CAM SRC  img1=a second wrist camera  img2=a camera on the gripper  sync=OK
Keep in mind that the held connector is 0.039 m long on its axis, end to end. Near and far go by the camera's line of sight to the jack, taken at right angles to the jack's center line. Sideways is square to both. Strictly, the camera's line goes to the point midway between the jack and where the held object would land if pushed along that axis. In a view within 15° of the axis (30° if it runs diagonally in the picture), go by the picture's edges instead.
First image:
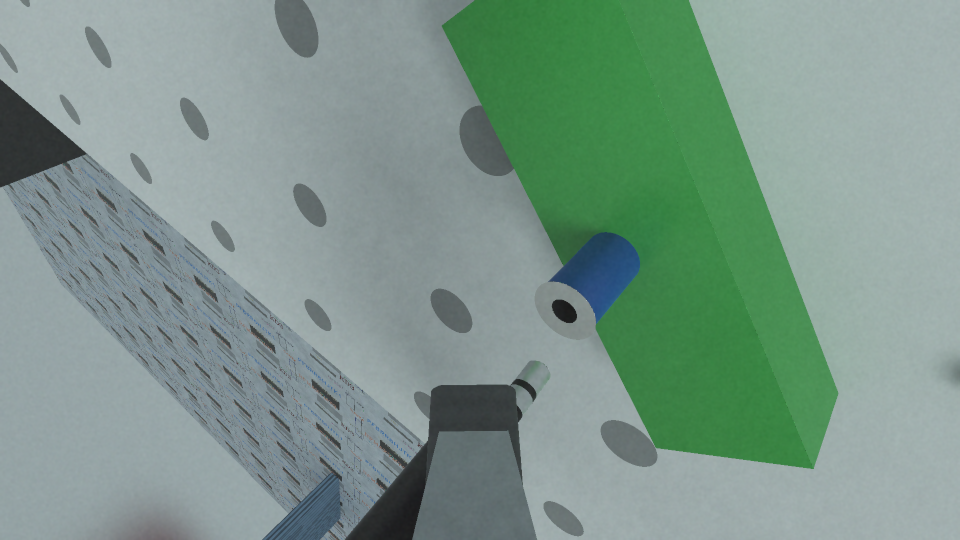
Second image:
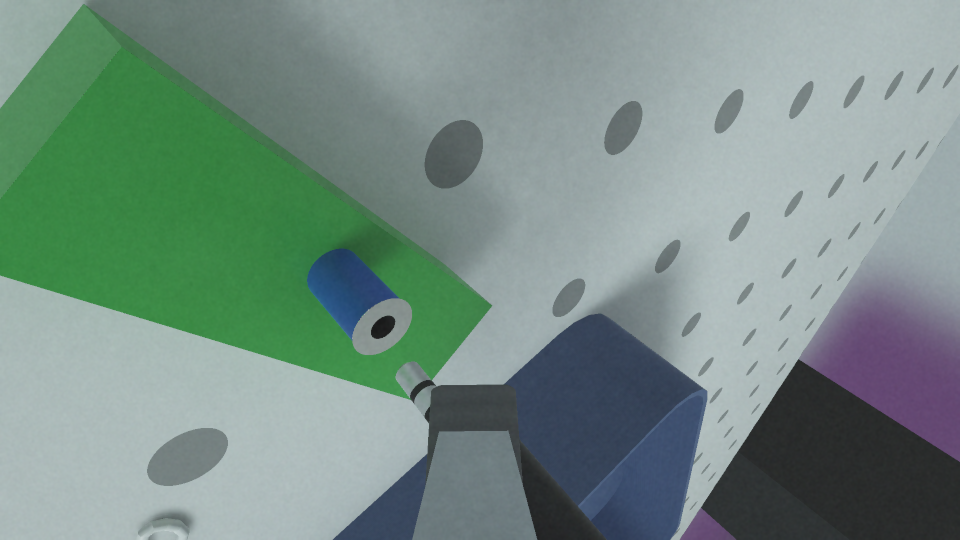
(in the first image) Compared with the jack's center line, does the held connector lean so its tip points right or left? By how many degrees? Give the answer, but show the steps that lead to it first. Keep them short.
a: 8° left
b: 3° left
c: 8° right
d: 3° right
Tip at (540, 368)
10 mm back along its center line: (500, 422)
If it were straight, that would be at (496, 419)
The difference has a component of 4.2 px right
At about 8.43 px/mm, that's 4.2 / 8.43 = 0.5 mm
Its back end leans asin(0.5 / 10) = 3° that way, so its tip points left
Final answer: b

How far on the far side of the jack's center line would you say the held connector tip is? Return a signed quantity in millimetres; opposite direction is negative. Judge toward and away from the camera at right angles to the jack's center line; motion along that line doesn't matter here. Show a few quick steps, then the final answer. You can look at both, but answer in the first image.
The first image: tip at (540, 368), jack at (564, 311)
The second image: tip at (405, 369), jack at (383, 327)
Let g be the gap along the axis, d the offset away from the first image's camera, and s the offset to the right in the first image
s ≈ 2.7 mm
In the first image it looks 7.7 mm out along the axis: 0.76 g + 0.65 d - 0.01 s = 7.7
In the second image it looks 6.1 mm out along the axis: 0.78 g - 0.45 d - 0.43 s = 6.1
Solving: g = 9.7 mm, d = 0.6 mm
Final answer: +0.6

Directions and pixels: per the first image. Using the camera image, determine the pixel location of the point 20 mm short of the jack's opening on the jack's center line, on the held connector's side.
(479, 405)

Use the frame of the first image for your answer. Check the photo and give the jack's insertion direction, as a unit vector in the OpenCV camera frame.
[0.60, -0.52, 0.60]

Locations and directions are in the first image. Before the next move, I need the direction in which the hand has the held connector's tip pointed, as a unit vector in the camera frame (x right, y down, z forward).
[0.56, -0.55, 0.62]

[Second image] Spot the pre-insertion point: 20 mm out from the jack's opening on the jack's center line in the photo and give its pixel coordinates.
(467, 419)

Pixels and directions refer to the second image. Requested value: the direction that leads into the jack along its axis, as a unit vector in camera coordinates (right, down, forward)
[-0.63, -0.52, 0.58]

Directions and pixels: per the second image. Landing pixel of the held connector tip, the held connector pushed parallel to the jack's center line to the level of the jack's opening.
(368, 327)

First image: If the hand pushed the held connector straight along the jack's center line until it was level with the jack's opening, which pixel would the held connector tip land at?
(577, 325)

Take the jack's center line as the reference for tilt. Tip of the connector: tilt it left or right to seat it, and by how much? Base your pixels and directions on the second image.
Left by 3°

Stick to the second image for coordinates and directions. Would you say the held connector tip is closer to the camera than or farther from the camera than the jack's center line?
closer

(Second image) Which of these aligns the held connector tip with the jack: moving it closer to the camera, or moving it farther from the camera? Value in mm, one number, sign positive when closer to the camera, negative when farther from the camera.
-2.2
